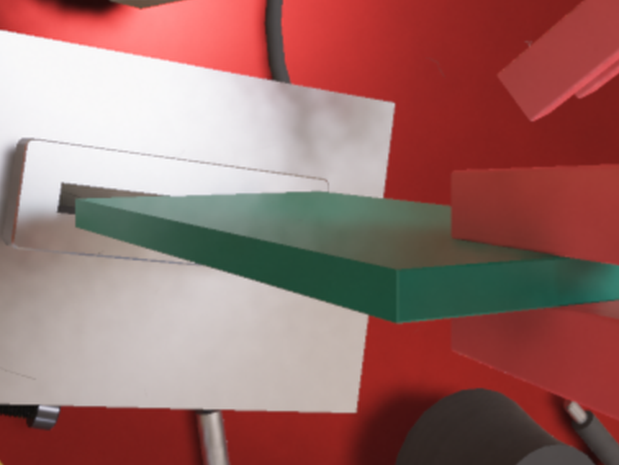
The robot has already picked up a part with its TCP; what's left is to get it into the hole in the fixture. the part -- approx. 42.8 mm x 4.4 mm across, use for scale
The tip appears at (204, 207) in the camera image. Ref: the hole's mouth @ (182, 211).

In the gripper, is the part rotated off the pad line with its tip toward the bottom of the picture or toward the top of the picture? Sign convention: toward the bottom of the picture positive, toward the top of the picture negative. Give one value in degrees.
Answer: 0
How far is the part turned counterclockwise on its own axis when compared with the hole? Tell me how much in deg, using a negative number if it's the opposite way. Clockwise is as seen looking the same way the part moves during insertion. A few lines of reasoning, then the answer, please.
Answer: Across its tip, its midline runs from (204, 221) to (204, 194)
Matched to the hole, that would run from (202, 221) to (206, 194)
So it's rolled about 8° counterclockwise
Final answer: 8
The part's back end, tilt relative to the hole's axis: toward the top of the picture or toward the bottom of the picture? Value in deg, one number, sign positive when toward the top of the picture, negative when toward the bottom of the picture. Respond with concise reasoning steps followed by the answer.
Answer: Tip at (204, 207)
50 mm back along its center line: (358, 235)
If it were straight, that would be at (353, 234)
The difference has a component of 0.0 px toward the bottom of the picture
At about 8.11 px/mm, that's 0.0 / 8.11 = 0.0 mm
Its back end leans asin(0.0 / 50) = 0° that way
Final answer: 0
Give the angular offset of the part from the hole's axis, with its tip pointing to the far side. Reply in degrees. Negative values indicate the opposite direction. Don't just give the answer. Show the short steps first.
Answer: If it were straight, the part would be seen about 22° from end-on
It's seen about 23° from end-on
Its back end leans 23 - 22 = 1° to the far side, so its tip points to the near side
Final answer: -1
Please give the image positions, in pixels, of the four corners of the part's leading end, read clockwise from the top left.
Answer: (75, 198), (319, 190), (319, 216), (75, 227)
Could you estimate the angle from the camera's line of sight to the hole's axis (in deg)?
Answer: 21
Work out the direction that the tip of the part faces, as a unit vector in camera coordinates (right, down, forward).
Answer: [-0.49, 0.00, 0.87]
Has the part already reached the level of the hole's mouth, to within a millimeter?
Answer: no
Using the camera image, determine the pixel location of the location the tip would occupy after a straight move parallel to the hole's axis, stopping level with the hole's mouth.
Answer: (177, 203)
